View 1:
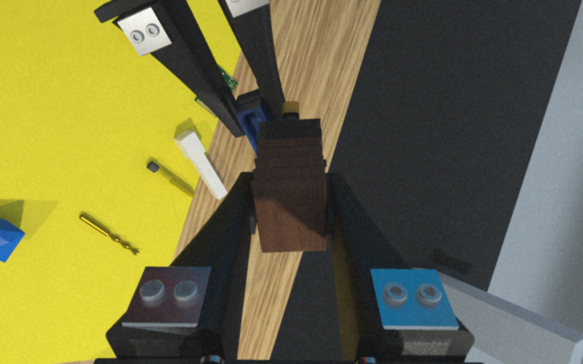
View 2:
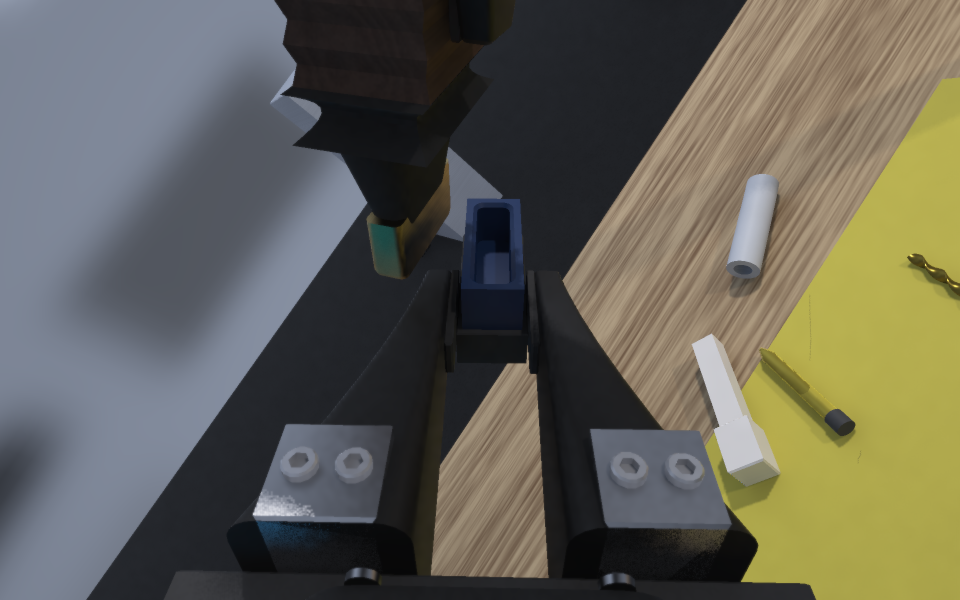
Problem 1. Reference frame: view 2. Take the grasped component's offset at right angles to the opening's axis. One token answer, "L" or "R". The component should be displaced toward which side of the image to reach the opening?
R

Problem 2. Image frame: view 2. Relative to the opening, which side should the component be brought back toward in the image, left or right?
Right

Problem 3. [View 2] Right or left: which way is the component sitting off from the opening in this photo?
left

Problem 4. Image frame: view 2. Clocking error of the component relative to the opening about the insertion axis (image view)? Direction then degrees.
CW 17 deg

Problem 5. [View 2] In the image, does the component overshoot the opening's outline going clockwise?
Yes.

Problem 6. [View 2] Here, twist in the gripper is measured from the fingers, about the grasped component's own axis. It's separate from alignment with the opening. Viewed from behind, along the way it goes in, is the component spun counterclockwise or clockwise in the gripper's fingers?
counterclockwise

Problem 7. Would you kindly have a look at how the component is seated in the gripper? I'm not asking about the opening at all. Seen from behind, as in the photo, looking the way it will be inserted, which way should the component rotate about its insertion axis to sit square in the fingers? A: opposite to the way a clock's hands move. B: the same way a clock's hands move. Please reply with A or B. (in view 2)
B

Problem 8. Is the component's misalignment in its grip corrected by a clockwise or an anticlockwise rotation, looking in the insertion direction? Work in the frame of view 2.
Clockwise
